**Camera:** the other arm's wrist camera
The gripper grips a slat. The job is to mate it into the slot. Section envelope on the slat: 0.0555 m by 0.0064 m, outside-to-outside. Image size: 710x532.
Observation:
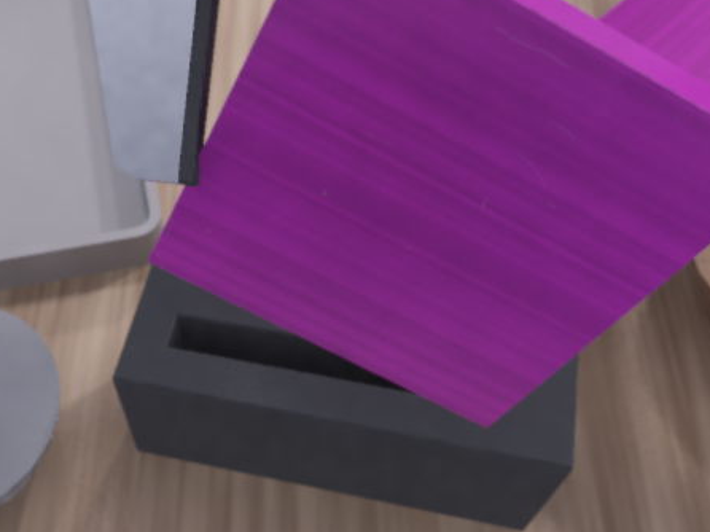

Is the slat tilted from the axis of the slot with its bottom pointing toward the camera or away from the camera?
toward
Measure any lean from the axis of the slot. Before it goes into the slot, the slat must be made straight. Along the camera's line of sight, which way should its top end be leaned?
Toward the camera
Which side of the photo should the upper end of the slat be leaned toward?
The left.
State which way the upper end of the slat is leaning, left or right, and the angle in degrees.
Right, 23.6 degrees
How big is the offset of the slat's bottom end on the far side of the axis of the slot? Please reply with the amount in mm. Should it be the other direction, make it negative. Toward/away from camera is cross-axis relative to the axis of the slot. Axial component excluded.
-8.7
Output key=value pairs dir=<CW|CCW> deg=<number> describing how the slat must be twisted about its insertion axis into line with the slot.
dir=CCW deg=2.9
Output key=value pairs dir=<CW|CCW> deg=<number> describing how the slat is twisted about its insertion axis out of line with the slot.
dir=CW deg=2.9
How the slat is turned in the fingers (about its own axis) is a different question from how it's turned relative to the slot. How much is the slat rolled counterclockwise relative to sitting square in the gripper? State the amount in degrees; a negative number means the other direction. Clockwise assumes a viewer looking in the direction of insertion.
-3.5
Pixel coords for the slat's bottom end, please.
(325, 332)
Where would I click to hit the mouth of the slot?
(325, 358)
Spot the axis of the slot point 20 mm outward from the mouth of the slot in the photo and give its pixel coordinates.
(332, 294)
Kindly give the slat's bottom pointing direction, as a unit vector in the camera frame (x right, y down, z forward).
[-0.39, 0.56, 0.73]
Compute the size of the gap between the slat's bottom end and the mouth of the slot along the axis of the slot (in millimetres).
22.9
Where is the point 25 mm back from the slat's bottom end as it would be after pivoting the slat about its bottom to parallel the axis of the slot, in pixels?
(336, 225)
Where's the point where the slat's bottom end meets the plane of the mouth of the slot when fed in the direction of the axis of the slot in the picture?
(318, 402)
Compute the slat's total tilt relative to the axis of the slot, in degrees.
26.0
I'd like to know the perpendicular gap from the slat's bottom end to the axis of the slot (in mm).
8.7
